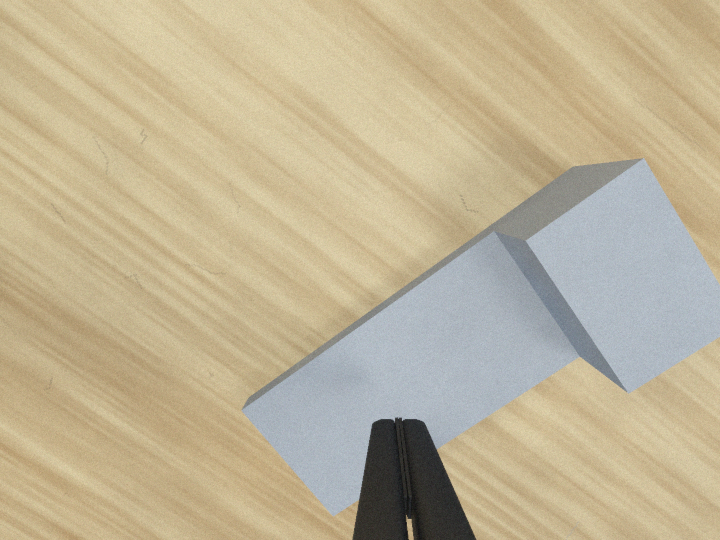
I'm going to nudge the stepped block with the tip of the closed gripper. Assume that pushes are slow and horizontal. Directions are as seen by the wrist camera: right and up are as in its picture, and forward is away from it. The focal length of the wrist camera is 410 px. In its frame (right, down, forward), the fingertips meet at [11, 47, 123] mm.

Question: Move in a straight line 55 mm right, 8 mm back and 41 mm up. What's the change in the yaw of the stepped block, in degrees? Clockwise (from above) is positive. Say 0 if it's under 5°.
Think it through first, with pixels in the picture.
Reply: The push goes from [398, 427] to [596, 291].
In the picture, it goes mostly right.
The center of mass is at [505, 321]. Projected to the push's height, it's at [527, 341].
The push's line passes through the center of mass.
Pushing right, through the center of mass, slides it with almost no turn.
Answer: 0

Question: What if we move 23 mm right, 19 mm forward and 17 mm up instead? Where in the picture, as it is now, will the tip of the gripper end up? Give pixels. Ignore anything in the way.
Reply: [459, 357]

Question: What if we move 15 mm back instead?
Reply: [403, 448]

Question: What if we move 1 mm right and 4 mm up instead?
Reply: [401, 412]
